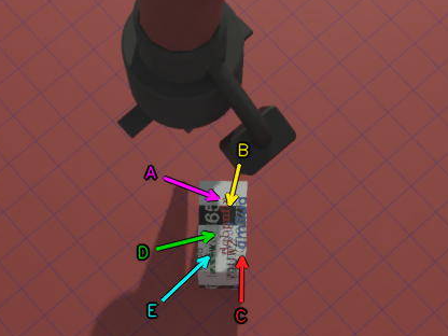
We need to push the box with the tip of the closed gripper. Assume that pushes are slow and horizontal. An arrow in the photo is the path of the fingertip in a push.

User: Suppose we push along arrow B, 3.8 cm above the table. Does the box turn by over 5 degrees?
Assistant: No.
